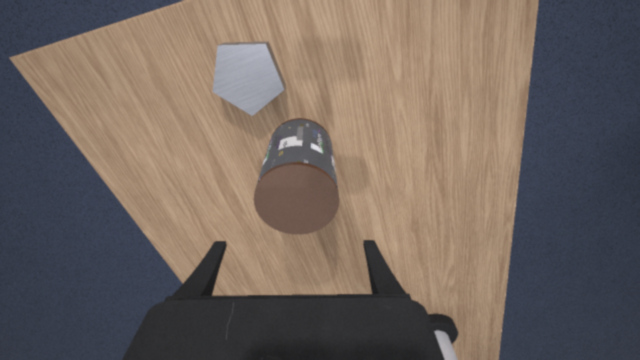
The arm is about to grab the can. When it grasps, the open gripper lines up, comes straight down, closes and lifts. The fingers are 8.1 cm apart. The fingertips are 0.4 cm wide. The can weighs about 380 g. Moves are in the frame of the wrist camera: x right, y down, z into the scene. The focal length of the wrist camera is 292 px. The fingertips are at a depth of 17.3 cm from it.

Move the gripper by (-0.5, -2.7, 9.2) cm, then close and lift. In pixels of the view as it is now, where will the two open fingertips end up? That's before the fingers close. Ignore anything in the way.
(252, 191) and (342, 191)

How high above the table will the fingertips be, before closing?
9.5 cm

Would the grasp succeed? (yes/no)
yes

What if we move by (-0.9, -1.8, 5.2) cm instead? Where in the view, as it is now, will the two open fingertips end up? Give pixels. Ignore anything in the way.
(235, 204) and (341, 204)

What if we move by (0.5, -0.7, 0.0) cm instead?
(234, 231) and (371, 230)
